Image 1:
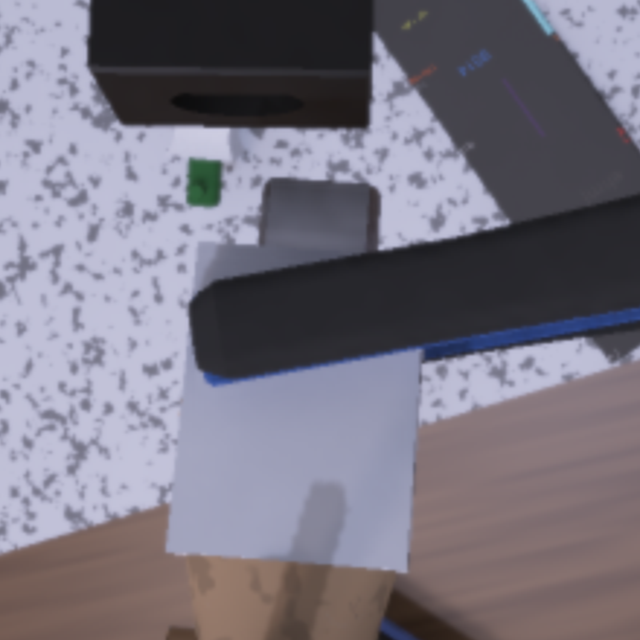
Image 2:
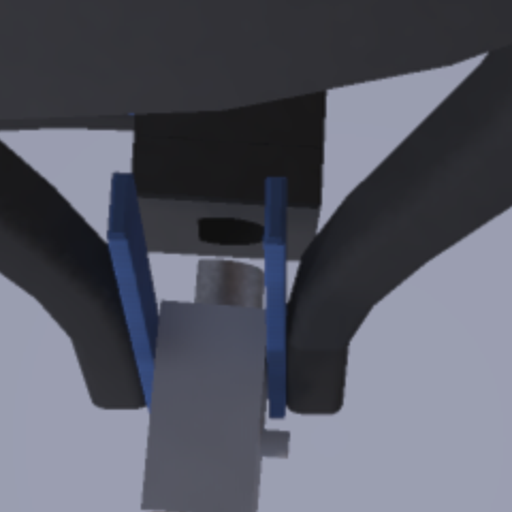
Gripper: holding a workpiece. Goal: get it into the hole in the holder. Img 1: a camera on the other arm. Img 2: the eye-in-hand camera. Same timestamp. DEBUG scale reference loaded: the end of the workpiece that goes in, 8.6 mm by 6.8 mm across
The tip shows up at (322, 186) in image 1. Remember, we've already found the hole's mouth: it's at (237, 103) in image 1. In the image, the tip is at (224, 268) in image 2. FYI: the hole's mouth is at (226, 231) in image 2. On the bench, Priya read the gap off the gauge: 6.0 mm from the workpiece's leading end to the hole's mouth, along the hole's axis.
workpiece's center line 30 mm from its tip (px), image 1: (285, 627)
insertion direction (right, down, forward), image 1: [0.01, -0.96, 0.29]
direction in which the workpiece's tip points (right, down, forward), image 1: [0.08, -0.94, 0.32]
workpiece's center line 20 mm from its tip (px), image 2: (206, 460)
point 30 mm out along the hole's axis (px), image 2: (210, 506)
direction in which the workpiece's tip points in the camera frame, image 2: [0.08, -0.99, 0.11]
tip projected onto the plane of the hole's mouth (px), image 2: (227, 212)
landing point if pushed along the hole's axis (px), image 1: (324, 104)

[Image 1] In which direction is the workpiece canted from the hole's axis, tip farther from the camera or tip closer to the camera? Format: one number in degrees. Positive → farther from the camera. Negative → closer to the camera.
2

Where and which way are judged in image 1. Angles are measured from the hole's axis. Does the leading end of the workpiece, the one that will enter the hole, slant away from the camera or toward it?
away

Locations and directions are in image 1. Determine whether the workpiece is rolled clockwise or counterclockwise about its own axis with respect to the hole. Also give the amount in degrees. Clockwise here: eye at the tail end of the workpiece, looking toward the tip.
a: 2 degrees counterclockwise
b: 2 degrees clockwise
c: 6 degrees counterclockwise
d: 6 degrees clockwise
a

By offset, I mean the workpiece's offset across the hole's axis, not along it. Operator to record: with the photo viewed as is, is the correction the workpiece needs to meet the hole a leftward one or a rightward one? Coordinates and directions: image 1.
Leftward

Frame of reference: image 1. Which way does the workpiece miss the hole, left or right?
right

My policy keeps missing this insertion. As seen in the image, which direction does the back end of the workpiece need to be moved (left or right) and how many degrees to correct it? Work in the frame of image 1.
Right, 4 degrees

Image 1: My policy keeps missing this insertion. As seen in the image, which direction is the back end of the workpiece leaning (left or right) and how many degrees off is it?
Left, 4 degrees
